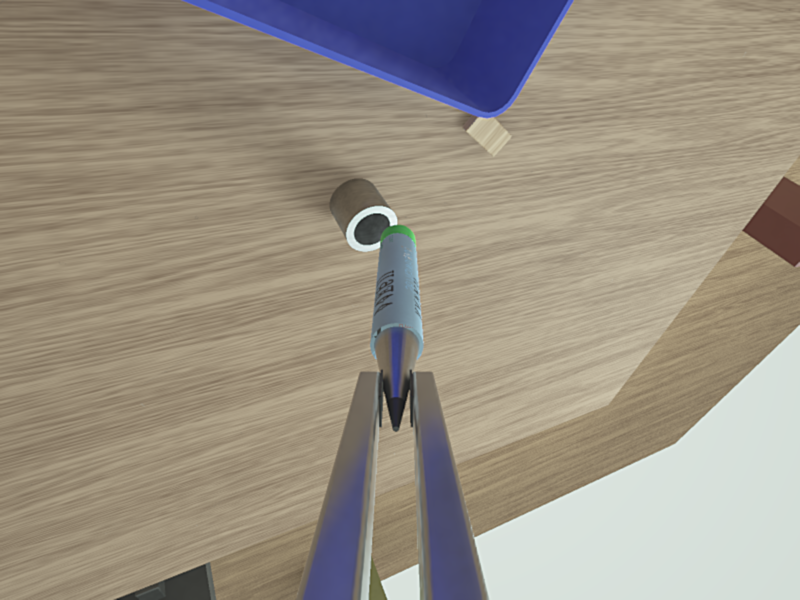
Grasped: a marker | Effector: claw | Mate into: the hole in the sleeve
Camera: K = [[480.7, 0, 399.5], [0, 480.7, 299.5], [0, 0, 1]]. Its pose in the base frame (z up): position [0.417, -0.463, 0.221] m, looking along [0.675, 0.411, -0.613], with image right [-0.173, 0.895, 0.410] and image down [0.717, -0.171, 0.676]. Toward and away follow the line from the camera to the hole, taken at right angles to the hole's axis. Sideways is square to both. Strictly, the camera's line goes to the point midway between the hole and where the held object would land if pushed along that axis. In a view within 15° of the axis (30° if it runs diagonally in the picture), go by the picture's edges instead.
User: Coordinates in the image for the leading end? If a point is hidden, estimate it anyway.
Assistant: [397, 240]

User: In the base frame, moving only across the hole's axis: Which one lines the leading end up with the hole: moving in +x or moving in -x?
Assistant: +x

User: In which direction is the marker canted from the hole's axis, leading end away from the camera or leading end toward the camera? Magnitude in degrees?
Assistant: 28.3° away

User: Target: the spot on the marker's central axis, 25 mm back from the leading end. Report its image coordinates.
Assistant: [397, 259]

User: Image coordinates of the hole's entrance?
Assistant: [372, 229]

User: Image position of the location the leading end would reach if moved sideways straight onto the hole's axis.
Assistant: [385, 250]

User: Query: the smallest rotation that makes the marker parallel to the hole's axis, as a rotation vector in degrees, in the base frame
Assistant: [-27, 15, 0]

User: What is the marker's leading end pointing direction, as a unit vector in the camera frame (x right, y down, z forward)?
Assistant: [0.00, -0.47, 0.88]

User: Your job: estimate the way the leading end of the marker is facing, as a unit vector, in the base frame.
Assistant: [0.26, 0.44, -0.86]

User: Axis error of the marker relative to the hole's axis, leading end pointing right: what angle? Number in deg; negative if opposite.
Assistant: 12.6

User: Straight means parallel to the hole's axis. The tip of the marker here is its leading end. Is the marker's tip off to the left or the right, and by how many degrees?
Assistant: The right, 12.6°

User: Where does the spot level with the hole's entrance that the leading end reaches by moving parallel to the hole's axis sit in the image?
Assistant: [384, 220]

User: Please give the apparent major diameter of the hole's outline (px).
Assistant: 40

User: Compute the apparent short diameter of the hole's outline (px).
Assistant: 29

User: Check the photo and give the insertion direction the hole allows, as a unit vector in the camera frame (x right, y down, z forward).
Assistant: [-0.41, -0.68, 0.61]

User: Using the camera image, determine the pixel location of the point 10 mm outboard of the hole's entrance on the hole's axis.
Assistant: [379, 240]

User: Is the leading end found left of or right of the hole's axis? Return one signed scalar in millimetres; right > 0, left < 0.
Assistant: 8.2

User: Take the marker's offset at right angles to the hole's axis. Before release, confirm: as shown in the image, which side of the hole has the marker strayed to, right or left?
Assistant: Right

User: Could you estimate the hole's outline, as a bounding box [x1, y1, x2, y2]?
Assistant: [353, 212, 390, 245]
